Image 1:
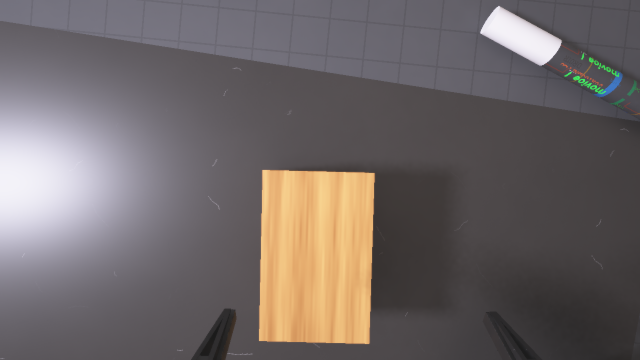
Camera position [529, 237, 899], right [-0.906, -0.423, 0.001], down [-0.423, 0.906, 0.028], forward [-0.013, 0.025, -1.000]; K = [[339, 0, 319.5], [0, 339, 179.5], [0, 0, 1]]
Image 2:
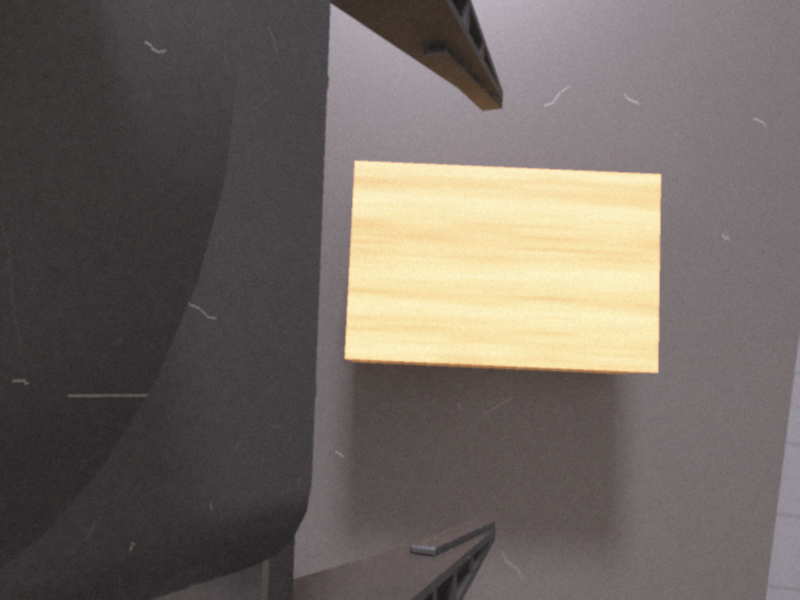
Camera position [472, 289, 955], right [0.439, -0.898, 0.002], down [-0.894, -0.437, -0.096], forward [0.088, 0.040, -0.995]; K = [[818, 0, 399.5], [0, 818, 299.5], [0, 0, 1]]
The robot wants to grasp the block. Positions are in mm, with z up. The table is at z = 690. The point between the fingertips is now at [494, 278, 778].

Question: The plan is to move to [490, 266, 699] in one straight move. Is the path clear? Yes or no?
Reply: No

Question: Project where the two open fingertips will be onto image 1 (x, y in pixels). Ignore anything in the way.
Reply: [284, 240] and [434, 242]
